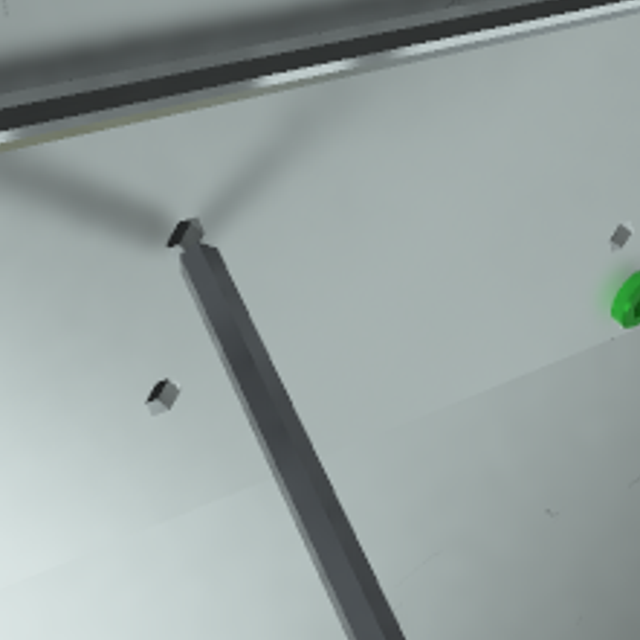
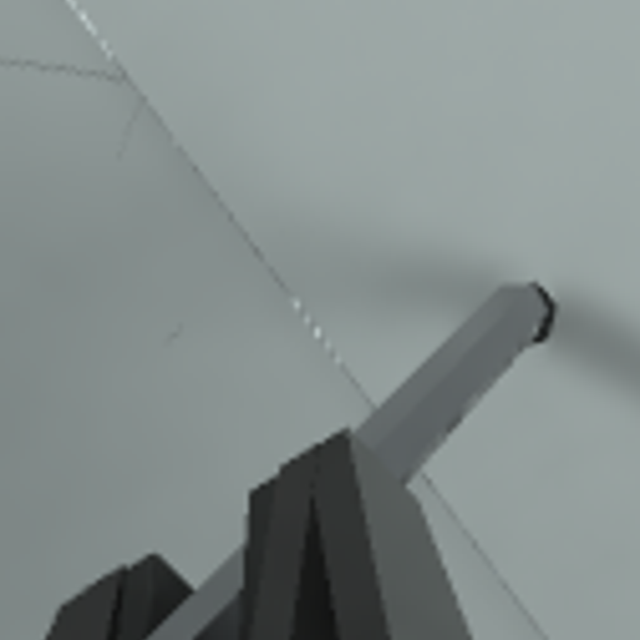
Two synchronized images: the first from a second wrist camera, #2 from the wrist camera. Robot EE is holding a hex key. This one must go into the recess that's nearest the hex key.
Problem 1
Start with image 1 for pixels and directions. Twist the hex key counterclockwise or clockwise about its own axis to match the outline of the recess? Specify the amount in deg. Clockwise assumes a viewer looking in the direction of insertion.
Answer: counterclockwise, 17°
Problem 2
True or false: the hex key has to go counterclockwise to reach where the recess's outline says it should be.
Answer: True.
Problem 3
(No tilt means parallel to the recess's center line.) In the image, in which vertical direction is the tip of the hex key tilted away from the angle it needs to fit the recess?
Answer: Up
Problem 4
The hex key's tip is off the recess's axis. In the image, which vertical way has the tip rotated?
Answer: Up
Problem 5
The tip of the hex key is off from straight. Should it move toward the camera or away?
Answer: toward
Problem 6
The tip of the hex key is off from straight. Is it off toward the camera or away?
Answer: away
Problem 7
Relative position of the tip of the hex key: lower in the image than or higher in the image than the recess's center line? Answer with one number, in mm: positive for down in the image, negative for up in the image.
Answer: +0.6
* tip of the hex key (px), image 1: [198, 259]
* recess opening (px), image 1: [185, 239]
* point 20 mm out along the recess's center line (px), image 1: [373, 385]
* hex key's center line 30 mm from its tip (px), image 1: [325, 529]
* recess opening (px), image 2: [528, 314]
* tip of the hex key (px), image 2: [519, 310]
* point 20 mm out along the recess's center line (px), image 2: [328, 272]
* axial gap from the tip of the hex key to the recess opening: 2.0 mm
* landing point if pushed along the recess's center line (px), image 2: [537, 313]
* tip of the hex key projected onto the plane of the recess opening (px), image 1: [180, 245]
